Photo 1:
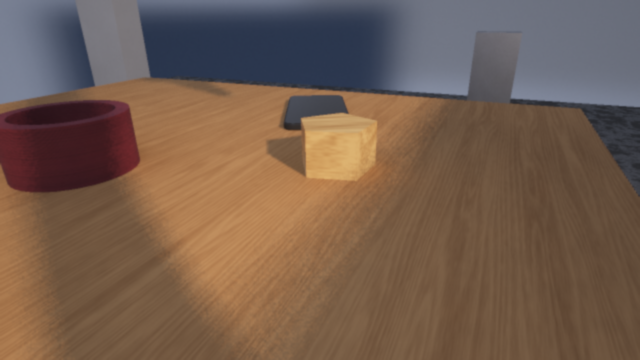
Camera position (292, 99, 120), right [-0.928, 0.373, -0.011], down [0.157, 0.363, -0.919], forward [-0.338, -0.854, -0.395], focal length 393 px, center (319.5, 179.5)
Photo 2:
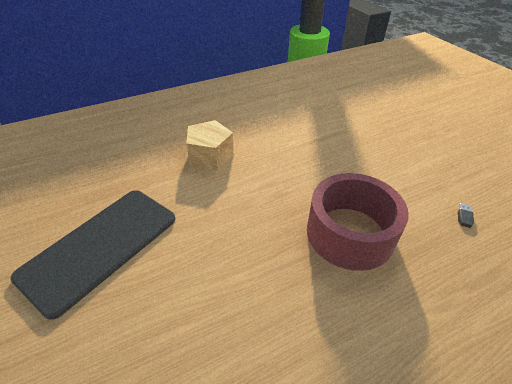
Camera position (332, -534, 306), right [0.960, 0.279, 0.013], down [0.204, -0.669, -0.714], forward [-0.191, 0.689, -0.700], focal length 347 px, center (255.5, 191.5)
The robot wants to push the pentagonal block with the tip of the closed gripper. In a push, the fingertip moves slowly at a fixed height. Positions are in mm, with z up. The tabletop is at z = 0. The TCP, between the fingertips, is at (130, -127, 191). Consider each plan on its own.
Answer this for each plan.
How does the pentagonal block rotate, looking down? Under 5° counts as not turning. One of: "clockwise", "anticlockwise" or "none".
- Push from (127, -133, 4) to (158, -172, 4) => none
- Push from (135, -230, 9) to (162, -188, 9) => none
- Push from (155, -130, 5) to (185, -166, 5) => clockwise
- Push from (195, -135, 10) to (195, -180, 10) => clockwise
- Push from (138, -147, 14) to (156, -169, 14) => none
